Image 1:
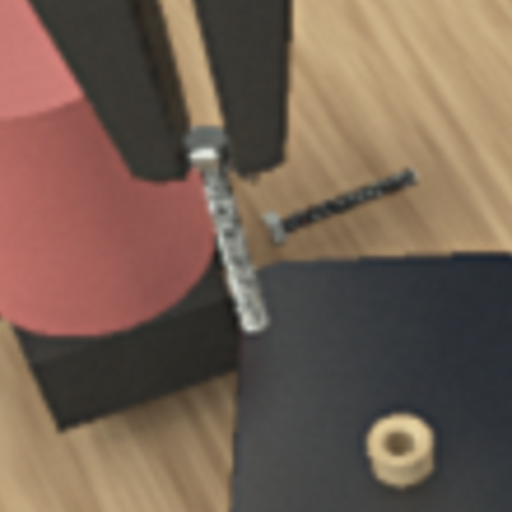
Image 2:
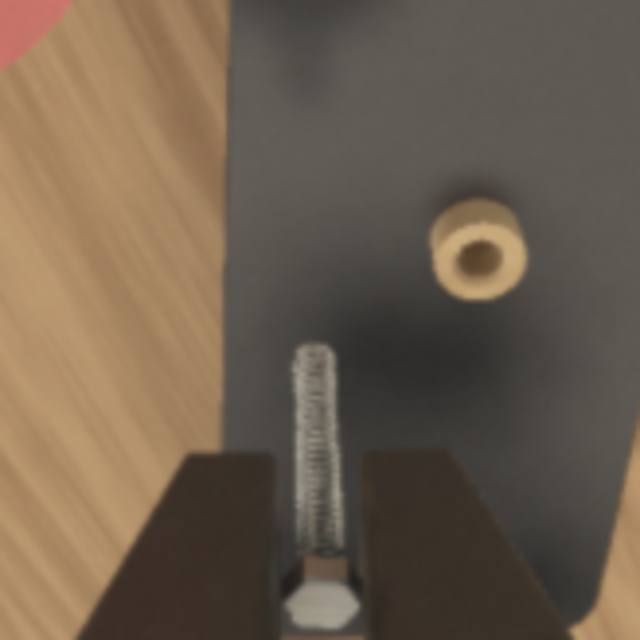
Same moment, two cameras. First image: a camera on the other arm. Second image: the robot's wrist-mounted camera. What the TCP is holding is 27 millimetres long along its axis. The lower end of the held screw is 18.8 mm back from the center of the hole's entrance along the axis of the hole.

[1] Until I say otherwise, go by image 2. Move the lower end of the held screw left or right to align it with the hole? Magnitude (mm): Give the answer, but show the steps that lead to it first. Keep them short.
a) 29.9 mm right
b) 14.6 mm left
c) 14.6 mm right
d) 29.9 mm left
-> Tip at (314, 357), hole at (480, 262)
Gap along the axis ≈ 18.8 mm
Pushed straight in, it lands at (310, 229)
Its miss has a component of 165.1 px left
Scale that way ≈ 11.29 px/mm
Offset = 165.1 / 11.29 = 14.6 mm
Answer: c
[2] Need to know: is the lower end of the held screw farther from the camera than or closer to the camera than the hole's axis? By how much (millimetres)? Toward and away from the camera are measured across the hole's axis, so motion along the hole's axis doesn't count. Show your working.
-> Image 2: tip at (314, 357), hole at (480, 262)
Image 1: tip at (255, 323), hole at (399, 440)
Let g be the gap along the axis, d the offset away from image 2's camera, and s the offset to the right in image 2
s ≈ -14.6 mm
In image 2 it looks 4.7 mm out along the axis: 0.56 g + 0.82 d + 0.08 s = 4.7
In image 1 it looks 16.2 mm out along the axis: 0.65 g - 0.76 d + 0.03 s = 16.2
Solving: g = 18.9 mm, d = -5.7 mm
Answer: closer, 5.7 mm
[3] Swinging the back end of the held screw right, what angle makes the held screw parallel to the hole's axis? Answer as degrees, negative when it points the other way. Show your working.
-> Tip at (314, 357)
20 mm back along its center line: (320, 535)
If it were straight, that would be at (320, 535)
The difference has a component of 0.0 px left
At about 15.18 px/mm, that's 0.0 / 15.18 = 0.0 mm
Its back end leans asin(0.0 / 20) = 0° that way
Answer: 0
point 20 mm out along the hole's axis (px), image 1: (380, 329)
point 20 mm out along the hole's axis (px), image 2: (509, 399)
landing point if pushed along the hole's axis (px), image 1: (283, 427)
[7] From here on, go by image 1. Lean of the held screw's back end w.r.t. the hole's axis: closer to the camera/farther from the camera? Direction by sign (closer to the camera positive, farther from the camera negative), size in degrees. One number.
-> 0
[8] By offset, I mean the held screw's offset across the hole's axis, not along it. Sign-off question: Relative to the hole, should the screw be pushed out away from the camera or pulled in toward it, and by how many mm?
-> In toward the camera, 5.9 mm
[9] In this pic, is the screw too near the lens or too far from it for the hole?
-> Too far
